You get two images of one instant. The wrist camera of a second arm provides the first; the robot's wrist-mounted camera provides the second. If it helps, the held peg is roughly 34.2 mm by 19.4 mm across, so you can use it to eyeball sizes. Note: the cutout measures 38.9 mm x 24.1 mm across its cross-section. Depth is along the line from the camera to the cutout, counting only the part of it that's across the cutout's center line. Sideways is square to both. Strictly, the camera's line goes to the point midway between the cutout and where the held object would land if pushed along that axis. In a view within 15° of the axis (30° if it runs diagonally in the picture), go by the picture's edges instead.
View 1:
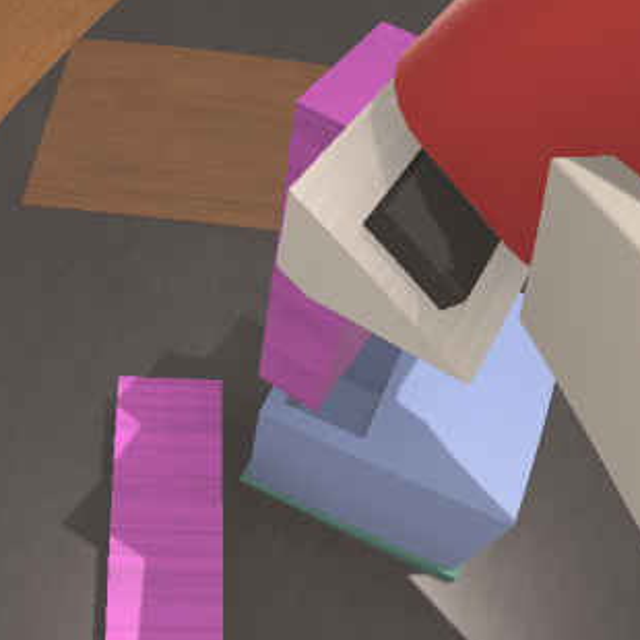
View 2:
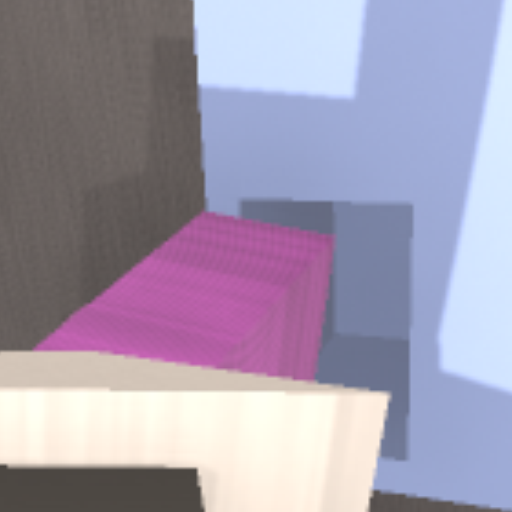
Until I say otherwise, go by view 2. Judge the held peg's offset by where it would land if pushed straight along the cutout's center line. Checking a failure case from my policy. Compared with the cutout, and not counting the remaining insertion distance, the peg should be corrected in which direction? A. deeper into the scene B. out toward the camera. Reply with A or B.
B
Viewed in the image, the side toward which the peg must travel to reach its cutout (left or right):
Right
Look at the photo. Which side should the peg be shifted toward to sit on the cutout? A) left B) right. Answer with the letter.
B
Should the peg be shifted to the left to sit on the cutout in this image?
No
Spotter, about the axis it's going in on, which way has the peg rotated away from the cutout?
Clockwise
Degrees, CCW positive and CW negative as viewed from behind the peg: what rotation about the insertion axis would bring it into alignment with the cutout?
8.8°
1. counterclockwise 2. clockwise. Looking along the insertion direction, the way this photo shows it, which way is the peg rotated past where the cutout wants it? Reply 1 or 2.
2
